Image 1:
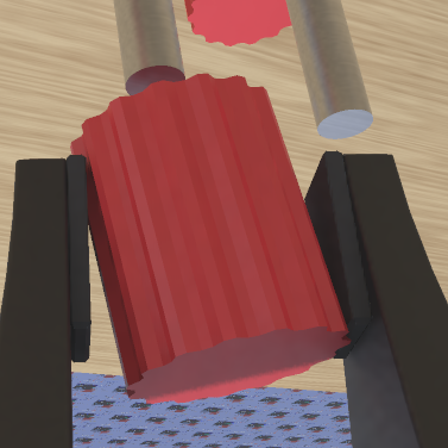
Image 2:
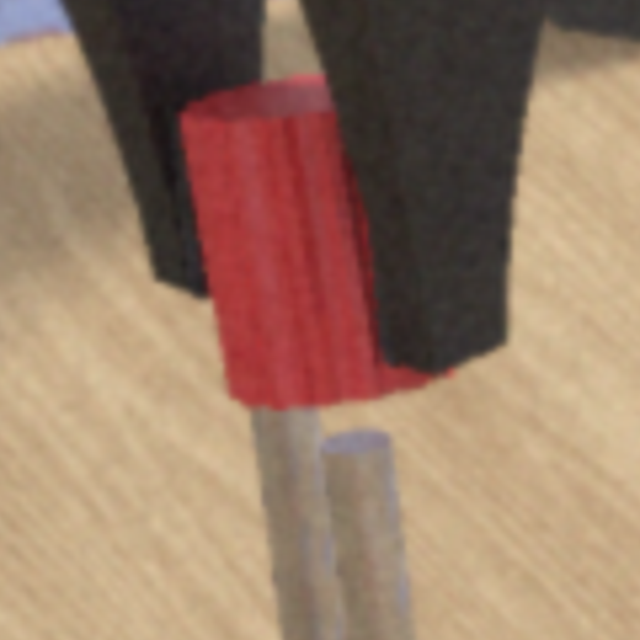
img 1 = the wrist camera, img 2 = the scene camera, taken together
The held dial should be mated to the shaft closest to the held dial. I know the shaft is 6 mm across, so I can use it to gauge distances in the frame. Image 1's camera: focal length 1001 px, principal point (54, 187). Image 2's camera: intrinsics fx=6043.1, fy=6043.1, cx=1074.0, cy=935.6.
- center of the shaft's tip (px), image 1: (155, 83)
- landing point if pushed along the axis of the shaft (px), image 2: (355, 437)
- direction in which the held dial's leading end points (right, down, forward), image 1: [-0.19, -0.88, 0.43]
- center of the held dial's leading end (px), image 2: (348, 378)
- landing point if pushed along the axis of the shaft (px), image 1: (163, 87)
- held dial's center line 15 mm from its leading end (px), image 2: (318, 201)
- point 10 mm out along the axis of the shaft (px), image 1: (169, 171)
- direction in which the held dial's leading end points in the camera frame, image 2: [0.12, 0.94, 0.31]
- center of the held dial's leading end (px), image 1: (170, 131)

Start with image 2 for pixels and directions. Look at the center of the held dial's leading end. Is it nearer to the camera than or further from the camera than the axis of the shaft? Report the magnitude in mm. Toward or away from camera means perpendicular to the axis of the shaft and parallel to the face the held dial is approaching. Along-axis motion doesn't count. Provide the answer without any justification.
further, 1.1 mm

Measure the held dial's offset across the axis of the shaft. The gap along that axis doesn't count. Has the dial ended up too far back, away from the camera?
Yes
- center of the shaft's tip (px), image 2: (356, 441)
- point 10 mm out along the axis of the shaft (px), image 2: (341, 328)
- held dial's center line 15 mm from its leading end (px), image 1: (211, 273)

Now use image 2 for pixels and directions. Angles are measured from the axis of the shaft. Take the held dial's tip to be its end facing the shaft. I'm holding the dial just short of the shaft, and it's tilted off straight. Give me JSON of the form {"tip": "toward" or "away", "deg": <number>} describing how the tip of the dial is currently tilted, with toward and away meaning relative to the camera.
{"tip": "toward", "deg": 7}

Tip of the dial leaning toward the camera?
Yes
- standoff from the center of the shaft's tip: 5.2 mm
